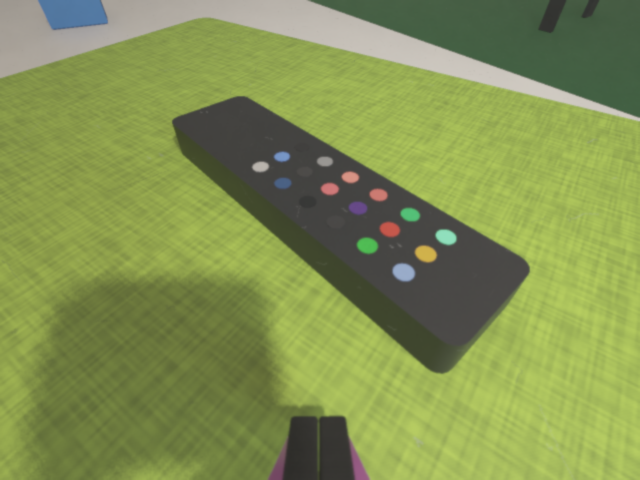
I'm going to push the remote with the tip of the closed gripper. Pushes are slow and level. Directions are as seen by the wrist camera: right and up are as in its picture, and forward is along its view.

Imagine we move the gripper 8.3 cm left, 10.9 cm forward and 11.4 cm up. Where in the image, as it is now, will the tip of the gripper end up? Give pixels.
(170, 122)

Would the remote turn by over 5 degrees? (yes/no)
no

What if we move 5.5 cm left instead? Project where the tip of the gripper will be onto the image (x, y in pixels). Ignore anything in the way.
(97, 438)

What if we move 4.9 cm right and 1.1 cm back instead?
(544, 468)
